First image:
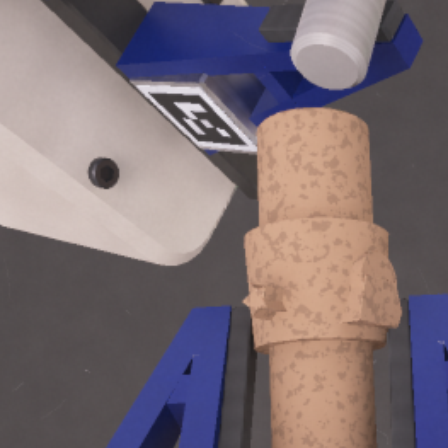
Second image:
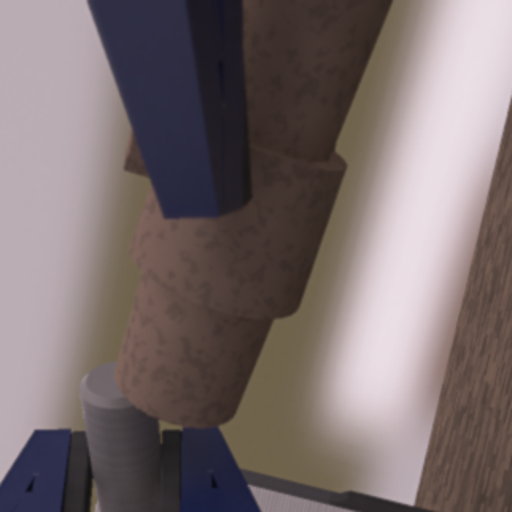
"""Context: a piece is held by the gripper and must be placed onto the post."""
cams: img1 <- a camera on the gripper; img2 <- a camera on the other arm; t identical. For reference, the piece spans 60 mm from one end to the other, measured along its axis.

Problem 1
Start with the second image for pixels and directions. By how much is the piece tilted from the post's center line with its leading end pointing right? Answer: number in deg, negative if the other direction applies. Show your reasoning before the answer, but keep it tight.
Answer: Leading end at (175, 391)
30 mm back along its center line: (285, 71)
If it were straight, that would be at (157, 58)
The difference has a component of 131.8 px right
At about 13.16 px/mm, that's 131.8 / 13.16 = 10.0 mm
Its rear end leans asin(10.0 / 30) = 19° that way, so its leading end points left
So: -19

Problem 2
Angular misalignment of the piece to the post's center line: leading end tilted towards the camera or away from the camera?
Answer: Towards

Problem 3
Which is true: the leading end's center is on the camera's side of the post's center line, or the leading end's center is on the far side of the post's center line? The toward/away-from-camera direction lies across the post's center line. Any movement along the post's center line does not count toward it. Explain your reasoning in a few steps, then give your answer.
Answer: The second image: leading end at (175, 391), post at (117, 379)
The first image: leading end at (313, 130), post at (327, 67)
Let g be the gap along the axis, d the offset away from the second image's camera, and s the offset to the right in the second image
s ≈ 6.0 mm
In the second image it looks -1.8 mm out along the axis: 0.82 g + 0.57 d - 0.03 s = -1.8
In the first image it looks 7.1 mm out along the axis: 0.78 g - 0.47 d + 0.42 s = 7.1
Solving: g = 2.2 mm, d = -6.0 mm
So: Camera's side

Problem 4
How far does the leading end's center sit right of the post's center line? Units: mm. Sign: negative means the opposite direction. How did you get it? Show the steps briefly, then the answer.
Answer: Leading end at (175, 391), post at (117, 379)
Gap along the axis ≈ 2.2 mm
Pushed straight on, it lands at (176, 409)
Its miss has a component of 56.8 px right
Scale that way ≈ 9.52 px/mm
Offset = 56.8 / 9.52 = 6.0 mm
So: 6.0
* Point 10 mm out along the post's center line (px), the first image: (304, 144)
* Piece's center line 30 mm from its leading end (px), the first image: (322, 389)
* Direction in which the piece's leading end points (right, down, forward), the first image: [-0.05, -0.99, 0.14]
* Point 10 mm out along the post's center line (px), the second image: (107, 296)
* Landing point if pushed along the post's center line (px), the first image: (317, 115)
